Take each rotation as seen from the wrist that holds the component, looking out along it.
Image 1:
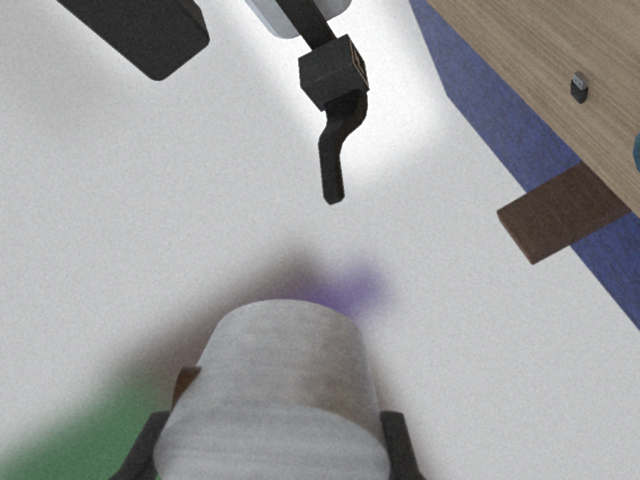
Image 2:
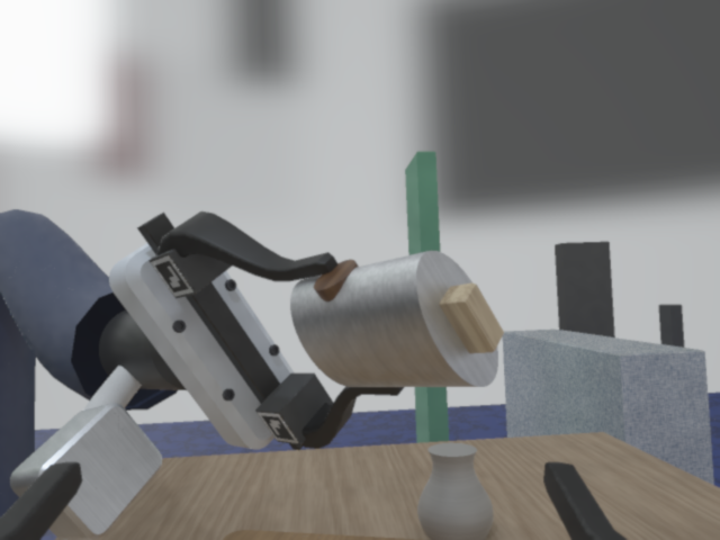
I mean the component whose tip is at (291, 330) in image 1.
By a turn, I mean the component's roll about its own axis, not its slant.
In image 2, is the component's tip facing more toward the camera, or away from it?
Toward

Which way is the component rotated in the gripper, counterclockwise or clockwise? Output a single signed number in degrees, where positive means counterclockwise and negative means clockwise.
-4.4

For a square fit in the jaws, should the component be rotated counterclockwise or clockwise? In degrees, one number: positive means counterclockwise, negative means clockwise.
4.4
